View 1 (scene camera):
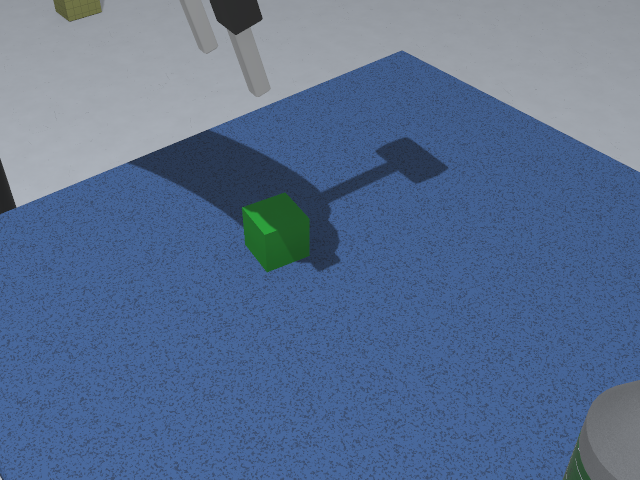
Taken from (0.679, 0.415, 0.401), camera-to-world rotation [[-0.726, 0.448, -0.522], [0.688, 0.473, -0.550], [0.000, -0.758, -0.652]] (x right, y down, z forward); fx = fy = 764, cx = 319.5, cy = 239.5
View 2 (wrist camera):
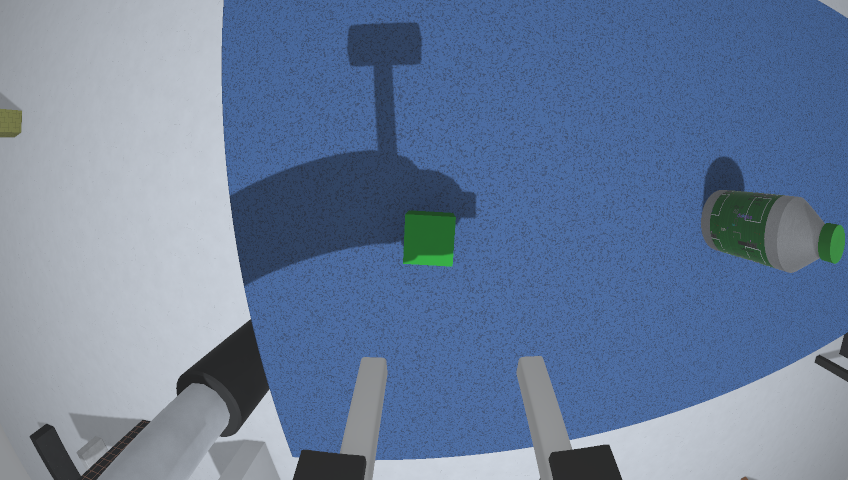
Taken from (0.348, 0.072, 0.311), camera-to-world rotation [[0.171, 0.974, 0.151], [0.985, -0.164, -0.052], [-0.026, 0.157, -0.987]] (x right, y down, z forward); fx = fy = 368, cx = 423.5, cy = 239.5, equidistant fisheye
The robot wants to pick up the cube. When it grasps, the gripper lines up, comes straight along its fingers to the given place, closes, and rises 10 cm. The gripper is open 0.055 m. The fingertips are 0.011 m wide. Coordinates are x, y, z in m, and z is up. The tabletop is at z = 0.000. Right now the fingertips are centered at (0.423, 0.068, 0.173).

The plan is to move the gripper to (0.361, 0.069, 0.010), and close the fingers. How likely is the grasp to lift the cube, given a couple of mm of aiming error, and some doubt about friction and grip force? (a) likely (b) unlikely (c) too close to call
c

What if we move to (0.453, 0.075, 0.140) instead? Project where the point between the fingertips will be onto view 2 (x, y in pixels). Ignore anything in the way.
(470, 380)

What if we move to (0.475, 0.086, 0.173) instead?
(505, 447)
